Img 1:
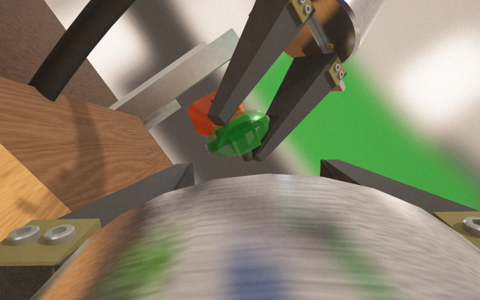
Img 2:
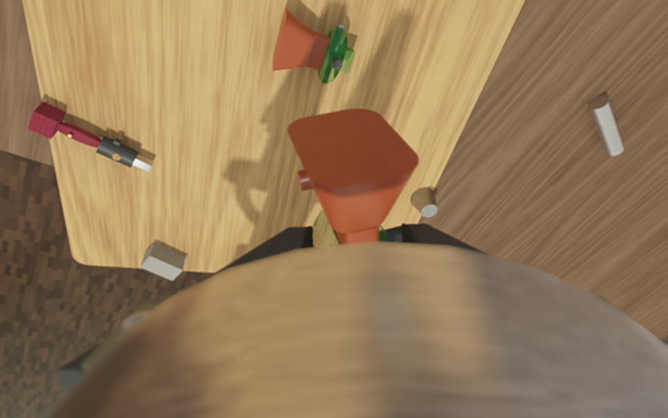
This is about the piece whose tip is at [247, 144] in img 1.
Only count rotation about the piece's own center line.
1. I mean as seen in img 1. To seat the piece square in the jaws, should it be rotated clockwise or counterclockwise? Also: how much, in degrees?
18 deg counterclockwise

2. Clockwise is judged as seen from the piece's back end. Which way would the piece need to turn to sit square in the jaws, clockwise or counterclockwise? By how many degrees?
18 deg clockwise

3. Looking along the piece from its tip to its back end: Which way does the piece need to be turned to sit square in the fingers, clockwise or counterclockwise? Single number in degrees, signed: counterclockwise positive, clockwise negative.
18
